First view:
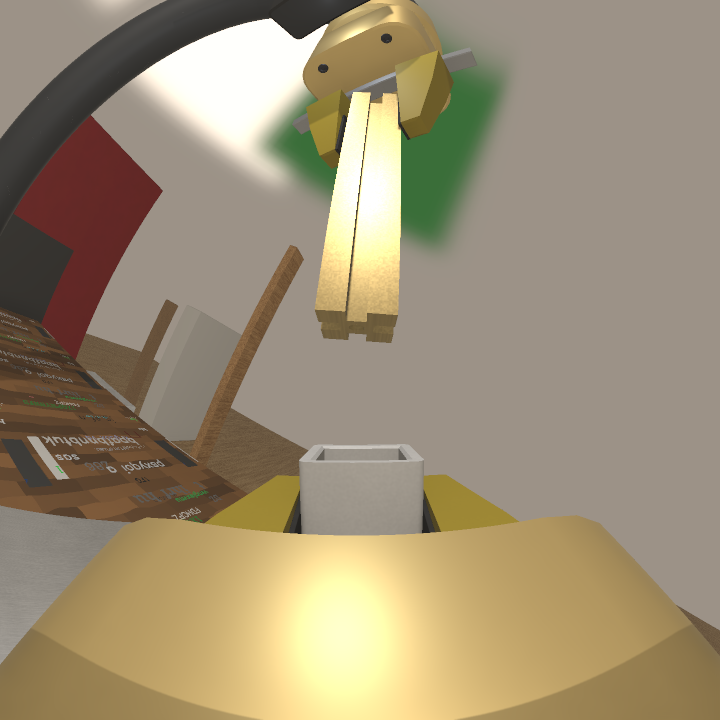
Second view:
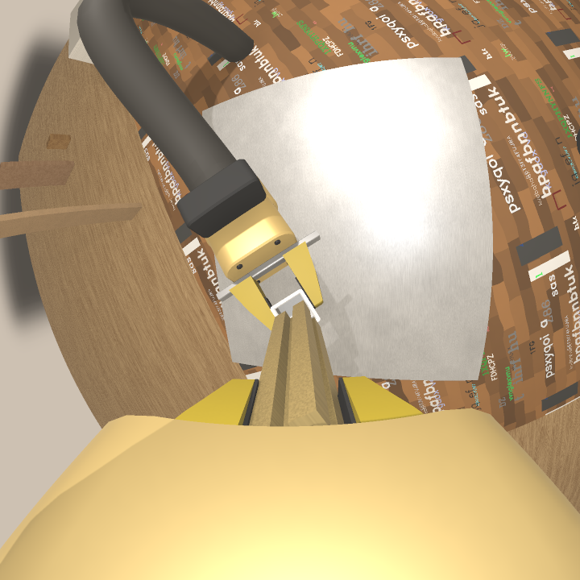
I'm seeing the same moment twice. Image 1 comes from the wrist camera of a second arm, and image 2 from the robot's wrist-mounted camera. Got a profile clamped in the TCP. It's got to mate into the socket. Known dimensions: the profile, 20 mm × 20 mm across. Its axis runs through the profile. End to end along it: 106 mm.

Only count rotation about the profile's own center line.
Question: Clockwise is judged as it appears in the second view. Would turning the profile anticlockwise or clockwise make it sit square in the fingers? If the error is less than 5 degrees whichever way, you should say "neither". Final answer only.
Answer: Clockwise

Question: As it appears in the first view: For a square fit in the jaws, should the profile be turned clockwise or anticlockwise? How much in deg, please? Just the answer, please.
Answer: Anticlockwise, 30 degrees

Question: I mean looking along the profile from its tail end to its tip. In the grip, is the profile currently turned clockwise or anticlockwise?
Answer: Anticlockwise

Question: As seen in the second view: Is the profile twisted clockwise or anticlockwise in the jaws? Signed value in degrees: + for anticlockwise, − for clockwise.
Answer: 30
